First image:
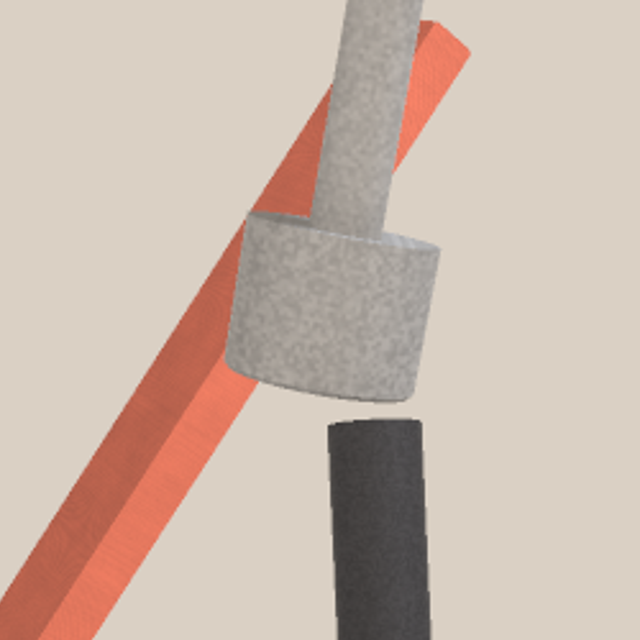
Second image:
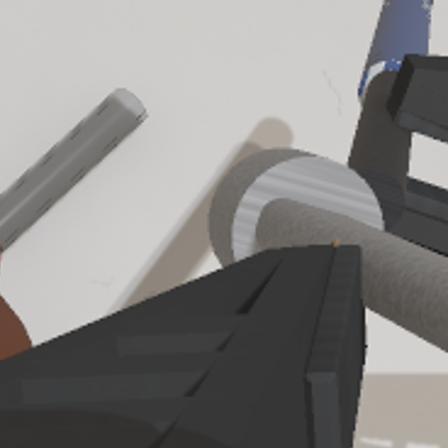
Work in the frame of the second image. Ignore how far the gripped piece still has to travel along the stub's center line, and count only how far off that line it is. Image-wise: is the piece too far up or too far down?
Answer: Too far down
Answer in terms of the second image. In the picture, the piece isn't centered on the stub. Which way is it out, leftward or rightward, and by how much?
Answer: Leftward, 7 mm
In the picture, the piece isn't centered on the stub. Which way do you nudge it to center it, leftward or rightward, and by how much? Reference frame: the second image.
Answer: Rightward, 7 mm
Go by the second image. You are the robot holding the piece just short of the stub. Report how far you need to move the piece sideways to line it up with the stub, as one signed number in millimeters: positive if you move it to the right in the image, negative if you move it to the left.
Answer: +7 mm
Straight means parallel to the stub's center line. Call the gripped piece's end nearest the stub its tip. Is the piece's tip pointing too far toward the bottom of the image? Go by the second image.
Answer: Yes
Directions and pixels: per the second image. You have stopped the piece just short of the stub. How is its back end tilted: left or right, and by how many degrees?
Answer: Right, 19°
